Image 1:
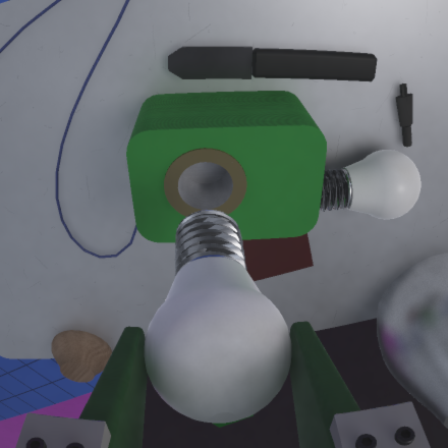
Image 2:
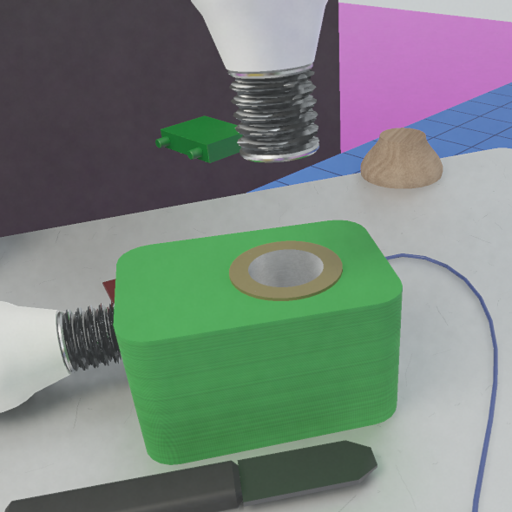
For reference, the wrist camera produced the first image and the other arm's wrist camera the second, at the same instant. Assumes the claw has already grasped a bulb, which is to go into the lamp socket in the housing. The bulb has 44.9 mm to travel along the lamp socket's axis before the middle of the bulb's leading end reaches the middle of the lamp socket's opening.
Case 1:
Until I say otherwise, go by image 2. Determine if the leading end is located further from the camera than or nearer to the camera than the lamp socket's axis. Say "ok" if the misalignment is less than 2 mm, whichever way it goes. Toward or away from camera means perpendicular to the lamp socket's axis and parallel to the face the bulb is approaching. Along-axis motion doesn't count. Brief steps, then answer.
Image 2: leading end at (279, 151), lamp socket at (285, 267)
Image 1: leading end at (207, 233), lamp socket at (205, 186)
Let g be the gap along the axis, d the offset away from image 2's camera, and s the offset to the right in image 2
s ≈ 0.7 mm
In image 2 it looks 36.4 mm out along the axis: 0.87 g + 0.5 d = 36.4
In image 1 it looks 18.4 mm out along the axis: 0.51 g + 0.85 d - 0.14 s = 18.4
Solving: g = 44.8 mm, d = -5.1 mm
=> Nearer

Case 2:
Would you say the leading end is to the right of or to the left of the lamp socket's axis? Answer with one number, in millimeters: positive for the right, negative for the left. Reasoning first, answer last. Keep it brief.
Leading end at (279, 151), lamp socket at (285, 267)
Gap along the axis ≈ 44.9 mm
Pushed straight in, it lands at (288, 274)
Its miss has a component of 2.1 px to the right
Scale that way ≈ 2.8 px/mm
Offset = 2.1 / 2.8 = 0.8 mm
=> 0.8

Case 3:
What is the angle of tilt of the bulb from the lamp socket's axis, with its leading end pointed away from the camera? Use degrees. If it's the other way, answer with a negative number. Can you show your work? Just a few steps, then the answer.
If it were straight, the bulb would be seen about 70° from end-on
It's seen about 75° from end-on
Its back end leans 75 - 70 = 5° further from the camera, so its leading end points nearer to the camera
=> -5

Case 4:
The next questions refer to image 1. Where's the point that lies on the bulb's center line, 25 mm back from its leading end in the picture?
(211, 280)

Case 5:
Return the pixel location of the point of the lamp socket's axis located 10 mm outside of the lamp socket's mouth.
(205, 197)

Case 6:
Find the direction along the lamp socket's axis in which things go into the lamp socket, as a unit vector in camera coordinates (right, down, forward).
[-0.04, -0.48, 0.88]

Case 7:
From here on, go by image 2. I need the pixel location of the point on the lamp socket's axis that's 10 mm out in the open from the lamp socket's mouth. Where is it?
(284, 242)

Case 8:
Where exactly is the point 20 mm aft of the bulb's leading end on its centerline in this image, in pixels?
(272, 85)

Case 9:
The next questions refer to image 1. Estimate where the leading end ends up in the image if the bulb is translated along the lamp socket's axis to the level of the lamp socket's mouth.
(205, 177)
